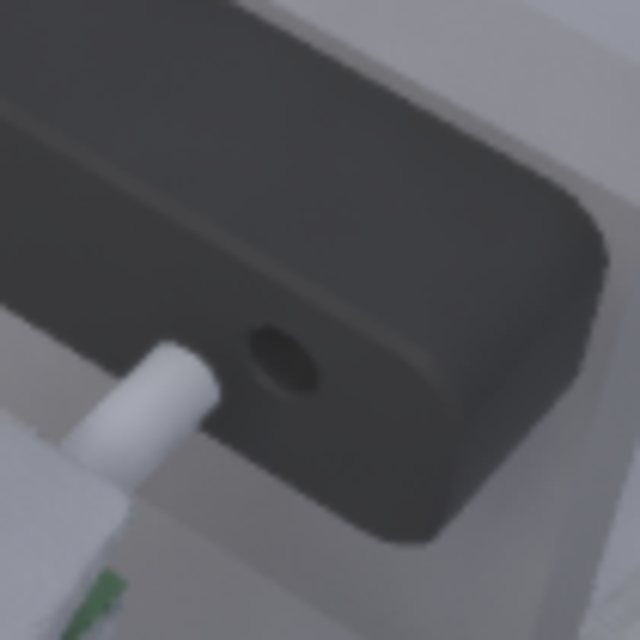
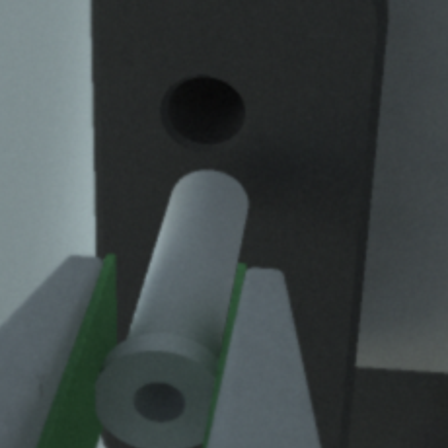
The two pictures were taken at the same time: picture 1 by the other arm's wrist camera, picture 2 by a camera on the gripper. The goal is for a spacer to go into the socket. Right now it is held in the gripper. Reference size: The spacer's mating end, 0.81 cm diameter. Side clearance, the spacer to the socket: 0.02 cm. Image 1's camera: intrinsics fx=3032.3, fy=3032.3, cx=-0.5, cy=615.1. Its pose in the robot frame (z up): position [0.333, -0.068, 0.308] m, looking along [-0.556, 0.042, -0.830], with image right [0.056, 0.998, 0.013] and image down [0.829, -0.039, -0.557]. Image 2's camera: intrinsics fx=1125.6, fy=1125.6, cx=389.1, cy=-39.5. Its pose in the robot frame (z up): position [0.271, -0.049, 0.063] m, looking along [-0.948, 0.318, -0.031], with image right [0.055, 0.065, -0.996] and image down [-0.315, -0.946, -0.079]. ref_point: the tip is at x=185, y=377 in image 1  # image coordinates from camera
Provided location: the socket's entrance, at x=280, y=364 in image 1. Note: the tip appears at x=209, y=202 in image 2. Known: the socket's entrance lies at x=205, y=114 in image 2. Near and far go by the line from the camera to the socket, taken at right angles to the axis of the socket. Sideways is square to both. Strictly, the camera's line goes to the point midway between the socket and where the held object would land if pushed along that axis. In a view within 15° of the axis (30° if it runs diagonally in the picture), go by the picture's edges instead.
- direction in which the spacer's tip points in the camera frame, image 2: [0.00, -0.39, 0.92]
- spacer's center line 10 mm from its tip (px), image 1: x=123, y=440
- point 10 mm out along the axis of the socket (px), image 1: x=220, y=428
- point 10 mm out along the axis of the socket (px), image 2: x=190, y=166
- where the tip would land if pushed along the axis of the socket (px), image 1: x=222, y=339

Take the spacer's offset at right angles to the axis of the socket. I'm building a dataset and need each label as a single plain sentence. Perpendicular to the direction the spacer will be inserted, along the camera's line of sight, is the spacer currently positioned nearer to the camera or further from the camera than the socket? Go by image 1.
It is positioned further from the camera.

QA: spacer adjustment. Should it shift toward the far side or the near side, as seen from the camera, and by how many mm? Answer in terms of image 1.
Near side, 4.0 mm

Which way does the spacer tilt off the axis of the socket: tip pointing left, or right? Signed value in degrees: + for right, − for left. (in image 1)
0
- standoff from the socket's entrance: 6.1 mm
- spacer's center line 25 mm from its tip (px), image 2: x=165, y=378
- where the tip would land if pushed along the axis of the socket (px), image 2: x=217, y=169
